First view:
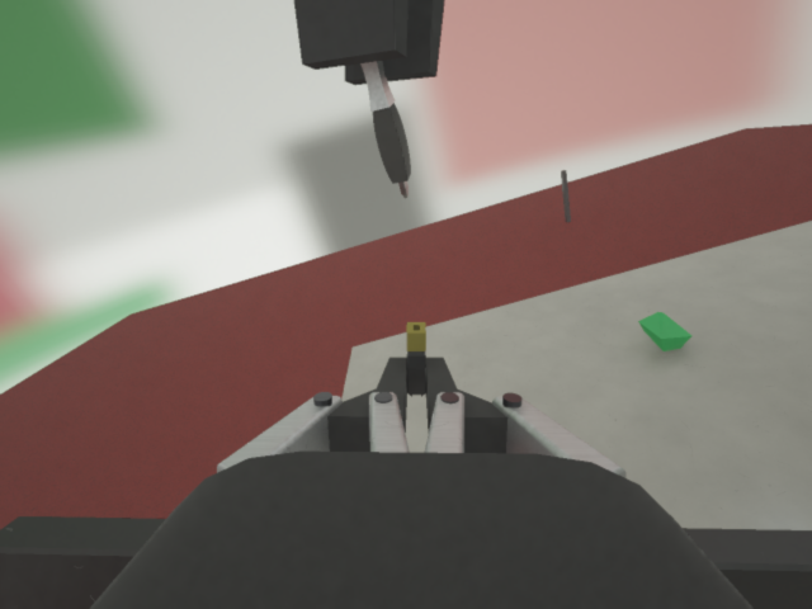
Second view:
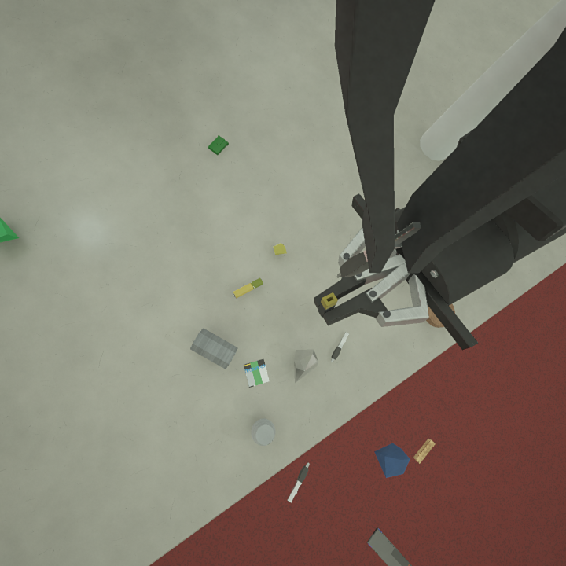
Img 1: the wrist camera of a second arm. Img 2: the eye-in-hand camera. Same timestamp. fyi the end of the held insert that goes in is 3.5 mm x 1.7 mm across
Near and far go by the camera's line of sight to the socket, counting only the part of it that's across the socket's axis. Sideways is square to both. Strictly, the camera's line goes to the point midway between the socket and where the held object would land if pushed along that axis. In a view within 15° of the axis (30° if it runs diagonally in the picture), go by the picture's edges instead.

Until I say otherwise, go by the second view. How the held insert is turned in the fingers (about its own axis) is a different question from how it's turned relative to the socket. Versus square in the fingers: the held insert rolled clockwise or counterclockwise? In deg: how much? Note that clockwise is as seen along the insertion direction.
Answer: Hard to tell from this view: somewhere between 7° clockwise and 31° counterclockwise. A closer look or another angle would help.

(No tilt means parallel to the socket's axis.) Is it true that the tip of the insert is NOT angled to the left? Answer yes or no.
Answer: no

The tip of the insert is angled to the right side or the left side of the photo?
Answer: It is angled to the left side.

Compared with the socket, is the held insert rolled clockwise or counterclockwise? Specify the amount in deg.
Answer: Hard to tell from this view: probably between 27° clockwise and 12° counterclockwise. A closer look or another angle would help.

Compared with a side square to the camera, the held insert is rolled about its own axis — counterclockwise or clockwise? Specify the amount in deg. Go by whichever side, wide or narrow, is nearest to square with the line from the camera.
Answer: Can't tell exactly from this view: probably between 27° clockwise and 18° counterclockwise. A closer look or another angle would help.

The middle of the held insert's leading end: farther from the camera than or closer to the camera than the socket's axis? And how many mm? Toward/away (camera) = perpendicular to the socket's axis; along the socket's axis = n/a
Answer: 5.1 mm closer
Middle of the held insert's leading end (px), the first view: (406, 196)
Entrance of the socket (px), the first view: (416, 327)
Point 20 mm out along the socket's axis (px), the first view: (415, 266)
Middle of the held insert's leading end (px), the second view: (338, 276)
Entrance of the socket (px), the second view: (330, 299)
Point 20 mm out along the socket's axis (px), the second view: (336, 285)
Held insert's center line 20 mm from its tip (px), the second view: (365, 259)
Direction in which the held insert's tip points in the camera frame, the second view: [-0.41, 0.34, 0.85]
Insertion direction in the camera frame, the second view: [-0.02, 0.42, 0.91]
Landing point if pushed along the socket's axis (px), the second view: (326, 305)
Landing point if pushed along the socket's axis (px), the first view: (408, 321)
